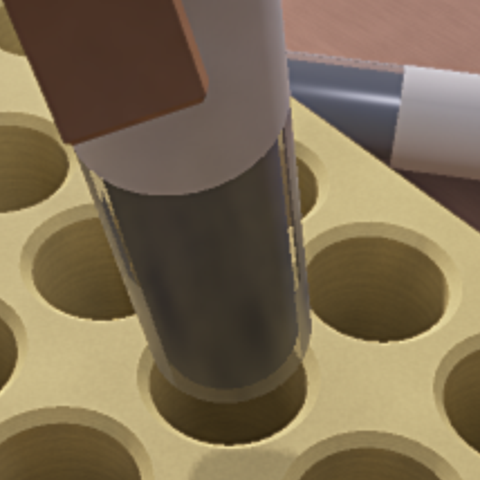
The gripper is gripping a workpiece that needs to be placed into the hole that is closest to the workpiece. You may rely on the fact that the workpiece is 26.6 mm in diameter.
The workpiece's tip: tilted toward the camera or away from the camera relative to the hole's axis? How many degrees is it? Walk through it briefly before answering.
If it were straight, the workpiece would be seen about 42° from end-on
It's seen about 30° from end-on
Its top leans 42 - 30 = 12° toward the camera, so its tip points away from the camera
Answer: Away, 12°
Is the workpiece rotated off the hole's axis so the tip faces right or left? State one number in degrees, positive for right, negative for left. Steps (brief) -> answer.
Tip at (230, 332)
50 mm back along its center line: (183, 130)
If it were straight, that would be at (237, 68)
The difference has a component of 51.7 px left
At about 8.05 px/mm, that's 51.7 / 8.05 = 6.4 mm
Its top leans asin(6.4 / 50) = 7° that way, so its tip points right
Answer: 7
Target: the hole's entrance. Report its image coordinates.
(228, 374)
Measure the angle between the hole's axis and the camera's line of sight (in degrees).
40°
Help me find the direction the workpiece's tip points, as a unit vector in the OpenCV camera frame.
[0.10, 0.43, 0.90]
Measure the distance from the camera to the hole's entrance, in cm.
18.6 cm
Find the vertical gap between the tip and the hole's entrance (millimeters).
10.8 mm
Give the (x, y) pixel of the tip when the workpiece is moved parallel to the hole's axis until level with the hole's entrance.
(229, 374)
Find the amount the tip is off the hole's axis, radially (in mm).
0.1 mm
